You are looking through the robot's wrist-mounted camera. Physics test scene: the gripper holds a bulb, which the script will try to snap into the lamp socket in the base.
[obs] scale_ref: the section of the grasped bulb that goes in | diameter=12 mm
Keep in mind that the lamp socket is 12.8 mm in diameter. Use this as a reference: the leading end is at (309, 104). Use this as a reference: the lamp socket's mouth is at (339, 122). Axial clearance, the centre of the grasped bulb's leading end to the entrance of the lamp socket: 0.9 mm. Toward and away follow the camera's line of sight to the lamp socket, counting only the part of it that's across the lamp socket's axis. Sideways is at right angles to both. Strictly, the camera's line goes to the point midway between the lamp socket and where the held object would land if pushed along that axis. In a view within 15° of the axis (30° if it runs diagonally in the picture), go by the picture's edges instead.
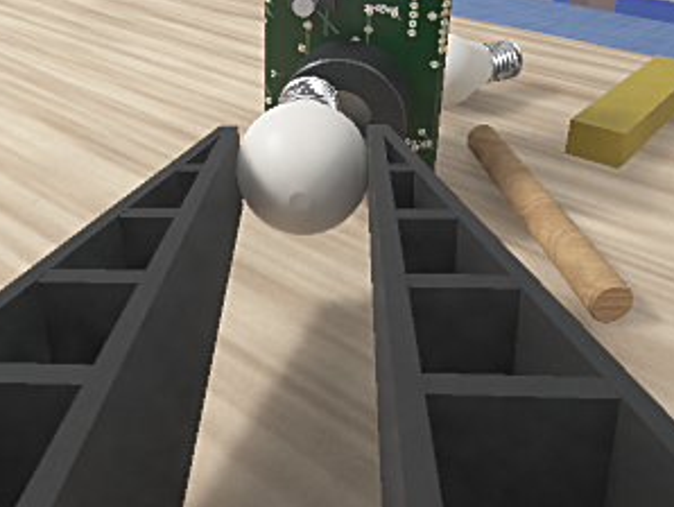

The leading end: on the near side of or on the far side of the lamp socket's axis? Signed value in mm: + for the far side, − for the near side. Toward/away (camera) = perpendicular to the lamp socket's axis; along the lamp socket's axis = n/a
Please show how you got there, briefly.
Leading end at (309, 104), lamp socket at (339, 122)
Gap along the axis ≈ 0.9 mm
Pushed straight in, it lands at (310, 102)
Its miss has a component of 5.7 px to the near side
Scale that way ≈ 4.83 px/mm
Offset = 5.7 / 4.83 = 1.2 mm
Final answer: -1.2
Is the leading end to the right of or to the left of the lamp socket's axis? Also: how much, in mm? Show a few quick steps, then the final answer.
Leading end at (309, 104), lamp socket at (339, 122)
Gap along the axis ≈ 0.9 mm
Pushed straight in, it lands at (310, 102)
Its miss has a component of 34.2 px left
Scale that way ≈ 5.27 px/mm
Offset = 34.2 / 5.27 = 6.5 mm
Final answer: Left, 6.5 mm
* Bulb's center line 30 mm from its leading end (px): (301, 182)
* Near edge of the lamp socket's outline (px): (352, 93)
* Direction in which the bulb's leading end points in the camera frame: [0.08, -0.39, 0.92]
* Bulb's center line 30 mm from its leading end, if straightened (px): (274, 173)
